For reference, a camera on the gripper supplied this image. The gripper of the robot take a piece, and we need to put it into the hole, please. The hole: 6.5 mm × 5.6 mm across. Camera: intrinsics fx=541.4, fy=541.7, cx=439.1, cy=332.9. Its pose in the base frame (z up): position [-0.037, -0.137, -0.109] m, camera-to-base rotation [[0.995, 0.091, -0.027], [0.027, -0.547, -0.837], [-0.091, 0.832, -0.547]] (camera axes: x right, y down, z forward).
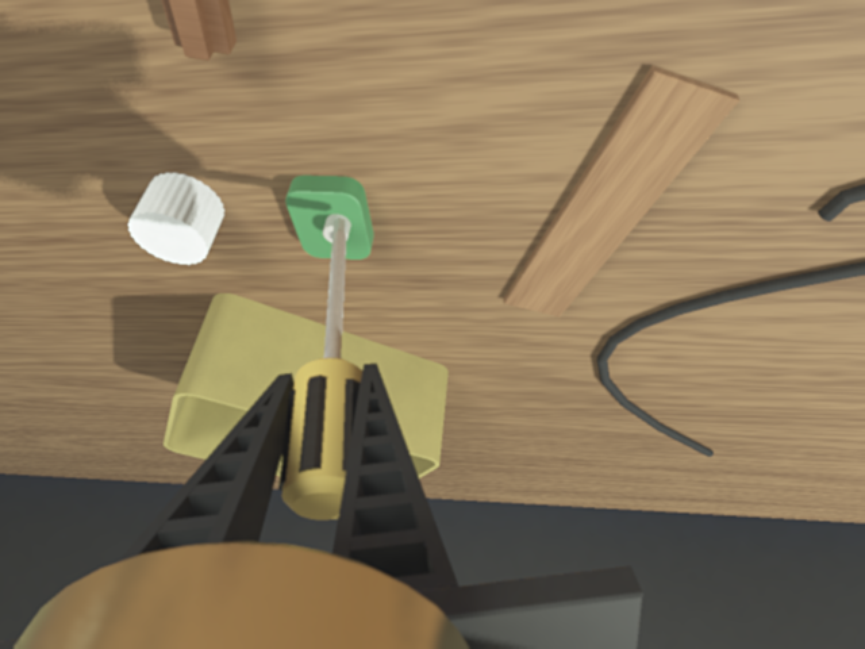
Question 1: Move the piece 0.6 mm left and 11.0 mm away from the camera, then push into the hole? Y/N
No. Tilt the piece's back end 7° left and 12° away from the camera, pivoting on its tip. Then make that move, and guide it straight in.
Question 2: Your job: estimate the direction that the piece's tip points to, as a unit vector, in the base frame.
[-0.17, -0.16, -0.97]
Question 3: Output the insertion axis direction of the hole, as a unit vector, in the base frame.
[0.00, 0.00, -1.00]
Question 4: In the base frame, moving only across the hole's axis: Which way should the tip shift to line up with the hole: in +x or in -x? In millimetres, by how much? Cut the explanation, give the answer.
3.9 mm -x
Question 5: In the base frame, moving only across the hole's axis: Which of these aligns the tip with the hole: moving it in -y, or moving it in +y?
-y
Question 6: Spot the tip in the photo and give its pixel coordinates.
(340,222)
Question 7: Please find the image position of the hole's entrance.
(335,235)
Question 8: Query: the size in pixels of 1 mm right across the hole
2.3
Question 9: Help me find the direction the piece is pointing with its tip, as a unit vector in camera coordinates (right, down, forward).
[-0.09, -0.74, 0.67]
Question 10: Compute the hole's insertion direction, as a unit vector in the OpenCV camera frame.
[0.09, -0.83, 0.55]
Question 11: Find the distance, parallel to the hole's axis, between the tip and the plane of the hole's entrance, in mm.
1.7 mm
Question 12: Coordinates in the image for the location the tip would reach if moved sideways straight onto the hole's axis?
(334,238)
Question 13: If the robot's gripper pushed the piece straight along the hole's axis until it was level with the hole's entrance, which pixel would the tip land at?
(341,219)
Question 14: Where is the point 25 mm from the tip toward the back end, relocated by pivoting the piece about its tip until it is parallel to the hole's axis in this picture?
(328,267)
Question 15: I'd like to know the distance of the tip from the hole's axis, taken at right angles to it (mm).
11.0
